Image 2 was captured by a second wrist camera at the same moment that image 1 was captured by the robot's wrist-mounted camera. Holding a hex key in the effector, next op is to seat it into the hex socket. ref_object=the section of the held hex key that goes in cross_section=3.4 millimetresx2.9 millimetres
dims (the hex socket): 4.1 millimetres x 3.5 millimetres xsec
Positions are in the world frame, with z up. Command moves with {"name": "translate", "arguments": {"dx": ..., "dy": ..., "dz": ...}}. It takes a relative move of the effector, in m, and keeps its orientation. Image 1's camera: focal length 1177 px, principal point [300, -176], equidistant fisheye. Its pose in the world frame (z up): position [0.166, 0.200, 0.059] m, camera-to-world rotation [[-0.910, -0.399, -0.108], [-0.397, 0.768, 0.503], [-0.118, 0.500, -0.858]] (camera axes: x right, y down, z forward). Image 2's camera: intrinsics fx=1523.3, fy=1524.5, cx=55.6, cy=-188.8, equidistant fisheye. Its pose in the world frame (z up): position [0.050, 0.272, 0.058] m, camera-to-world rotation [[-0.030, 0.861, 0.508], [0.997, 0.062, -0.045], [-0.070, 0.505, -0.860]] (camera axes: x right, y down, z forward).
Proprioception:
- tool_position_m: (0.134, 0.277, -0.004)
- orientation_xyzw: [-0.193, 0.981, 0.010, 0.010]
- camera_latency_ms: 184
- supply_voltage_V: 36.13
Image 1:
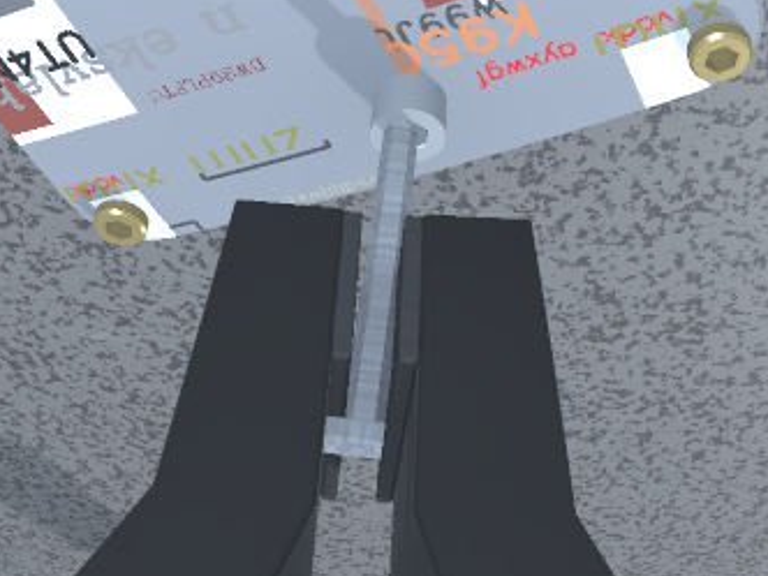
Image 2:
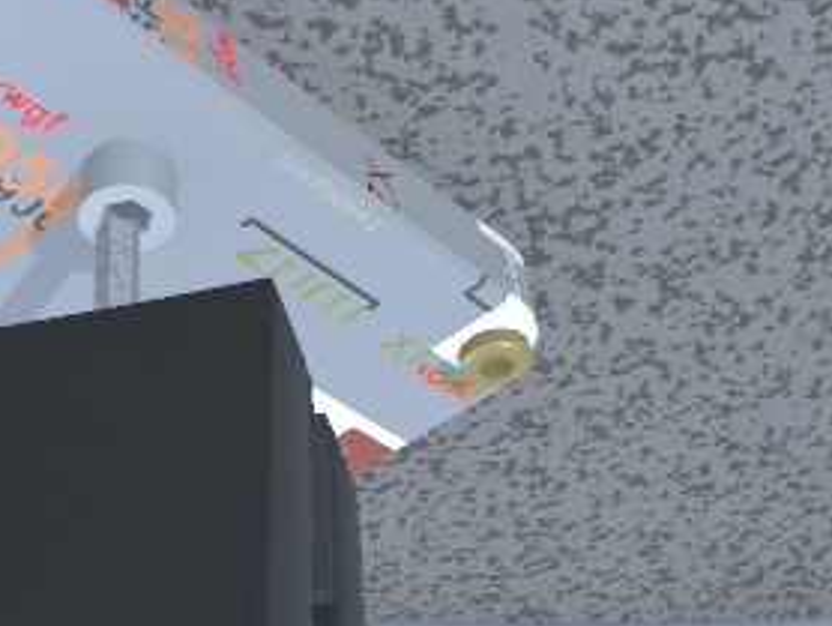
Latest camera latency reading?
184 ms

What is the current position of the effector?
(0.134, 0.277, -0.004)

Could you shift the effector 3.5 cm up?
{"name": "translate", "arguments": {"dx": 0.000, "dy": 0.000, "dz": 0.035}}
